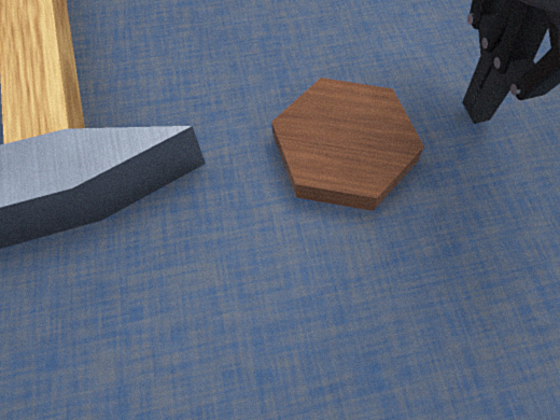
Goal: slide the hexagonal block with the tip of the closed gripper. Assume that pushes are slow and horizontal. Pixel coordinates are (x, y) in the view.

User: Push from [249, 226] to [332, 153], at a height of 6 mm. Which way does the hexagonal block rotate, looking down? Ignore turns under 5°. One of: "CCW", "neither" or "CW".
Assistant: neither
